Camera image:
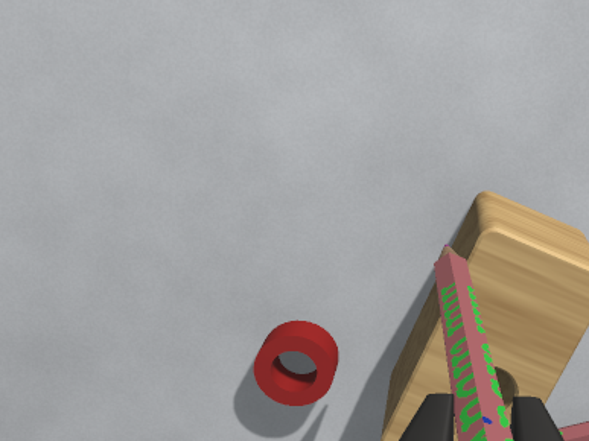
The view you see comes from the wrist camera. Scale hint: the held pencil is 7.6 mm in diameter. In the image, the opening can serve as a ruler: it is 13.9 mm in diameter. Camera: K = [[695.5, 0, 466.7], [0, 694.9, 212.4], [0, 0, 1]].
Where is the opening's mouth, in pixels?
(487, 393)

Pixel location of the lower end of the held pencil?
(446, 245)

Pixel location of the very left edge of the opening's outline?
(458, 395)

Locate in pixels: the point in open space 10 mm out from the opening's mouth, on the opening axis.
(489, 417)

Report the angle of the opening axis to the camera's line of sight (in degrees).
32°

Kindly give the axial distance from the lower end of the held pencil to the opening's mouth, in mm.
3.9 mm

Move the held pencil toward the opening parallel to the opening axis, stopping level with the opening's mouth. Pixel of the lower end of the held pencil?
(446, 239)

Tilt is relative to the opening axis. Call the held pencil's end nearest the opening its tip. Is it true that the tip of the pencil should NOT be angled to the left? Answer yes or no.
yes

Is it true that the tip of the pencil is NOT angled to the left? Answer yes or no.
no

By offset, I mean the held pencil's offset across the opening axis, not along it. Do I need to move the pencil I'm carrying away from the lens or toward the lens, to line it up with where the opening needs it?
I need to move it away from the lens.
